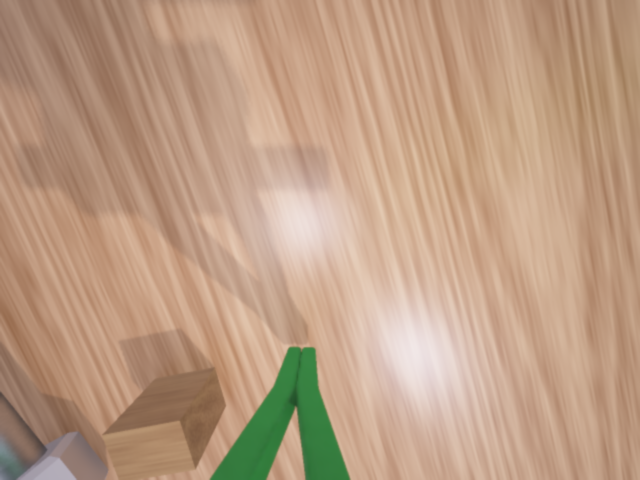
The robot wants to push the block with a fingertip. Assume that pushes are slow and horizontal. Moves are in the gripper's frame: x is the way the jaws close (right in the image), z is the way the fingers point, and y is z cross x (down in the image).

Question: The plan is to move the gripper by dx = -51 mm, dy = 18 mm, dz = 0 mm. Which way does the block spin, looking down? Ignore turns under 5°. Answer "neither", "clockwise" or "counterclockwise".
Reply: counterclockwise

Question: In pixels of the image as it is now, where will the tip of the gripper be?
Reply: [191, 393]

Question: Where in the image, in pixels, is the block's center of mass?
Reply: [172, 418]

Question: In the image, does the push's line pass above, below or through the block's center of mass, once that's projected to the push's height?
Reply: Above it
